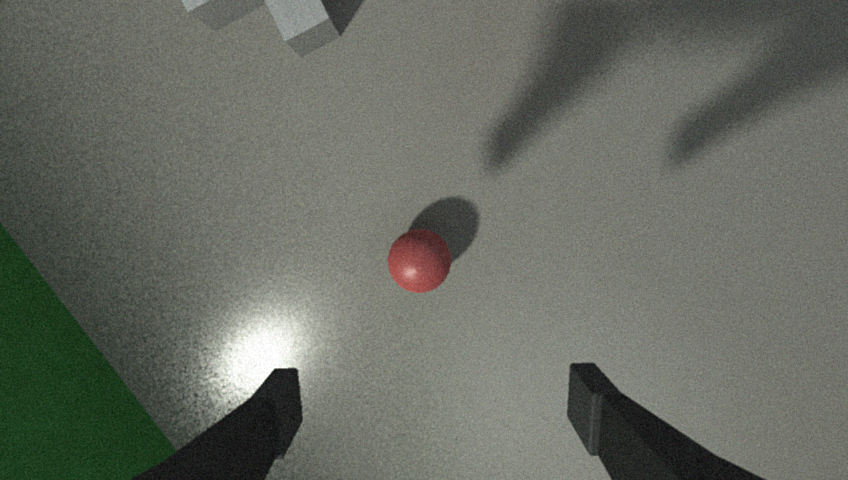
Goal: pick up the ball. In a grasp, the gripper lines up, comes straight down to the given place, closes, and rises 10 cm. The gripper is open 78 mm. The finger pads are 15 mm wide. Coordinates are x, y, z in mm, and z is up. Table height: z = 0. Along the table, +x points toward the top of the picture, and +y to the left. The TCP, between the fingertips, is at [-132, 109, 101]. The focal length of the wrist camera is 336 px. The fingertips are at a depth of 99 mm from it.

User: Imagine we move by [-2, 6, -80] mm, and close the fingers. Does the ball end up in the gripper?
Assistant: No.

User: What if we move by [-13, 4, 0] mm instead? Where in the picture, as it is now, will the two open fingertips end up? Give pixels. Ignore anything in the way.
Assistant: [291, 433] and [550, 429]

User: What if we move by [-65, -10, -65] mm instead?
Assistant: [376, 429] and [527, 427]
